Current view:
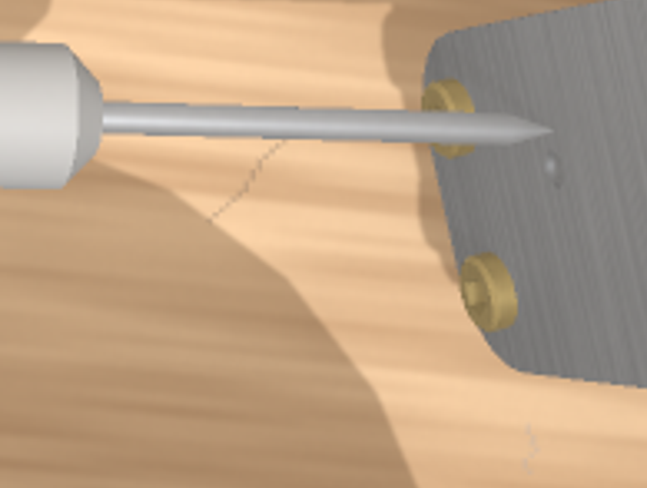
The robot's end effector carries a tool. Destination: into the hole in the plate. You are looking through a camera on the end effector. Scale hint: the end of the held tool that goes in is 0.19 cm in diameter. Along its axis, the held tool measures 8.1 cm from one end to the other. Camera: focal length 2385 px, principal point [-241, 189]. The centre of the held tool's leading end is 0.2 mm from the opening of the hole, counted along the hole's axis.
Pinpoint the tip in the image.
[551, 130]
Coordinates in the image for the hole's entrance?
[554, 169]
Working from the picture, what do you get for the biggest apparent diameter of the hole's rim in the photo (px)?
38 px
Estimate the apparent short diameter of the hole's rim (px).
17 px
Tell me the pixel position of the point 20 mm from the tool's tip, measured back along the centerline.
[228, 121]
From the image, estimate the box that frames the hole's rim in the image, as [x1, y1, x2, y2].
[544, 150, 564, 187]
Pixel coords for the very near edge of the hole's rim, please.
[563, 167]
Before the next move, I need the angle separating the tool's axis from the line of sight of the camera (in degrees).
64 degrees
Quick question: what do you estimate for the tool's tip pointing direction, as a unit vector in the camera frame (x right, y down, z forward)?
[0.99, 0.02, 0.13]
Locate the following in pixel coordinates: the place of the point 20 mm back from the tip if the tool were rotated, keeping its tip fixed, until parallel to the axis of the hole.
[238, 204]
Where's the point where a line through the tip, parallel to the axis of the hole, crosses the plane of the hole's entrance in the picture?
[554, 130]
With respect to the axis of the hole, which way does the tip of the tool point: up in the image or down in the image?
down
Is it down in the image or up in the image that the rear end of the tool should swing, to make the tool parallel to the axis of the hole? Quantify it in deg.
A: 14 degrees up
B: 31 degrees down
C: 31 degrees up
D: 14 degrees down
D
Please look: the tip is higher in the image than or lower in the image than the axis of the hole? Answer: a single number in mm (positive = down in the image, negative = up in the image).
-2.3
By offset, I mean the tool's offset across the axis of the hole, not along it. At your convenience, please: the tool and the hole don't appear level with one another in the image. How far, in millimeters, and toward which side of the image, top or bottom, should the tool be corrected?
Toward the bottom, 2.3 mm
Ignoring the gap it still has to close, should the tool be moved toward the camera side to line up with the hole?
No
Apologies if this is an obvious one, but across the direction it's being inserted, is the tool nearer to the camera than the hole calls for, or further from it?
nearer
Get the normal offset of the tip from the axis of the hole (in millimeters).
2.6 mm
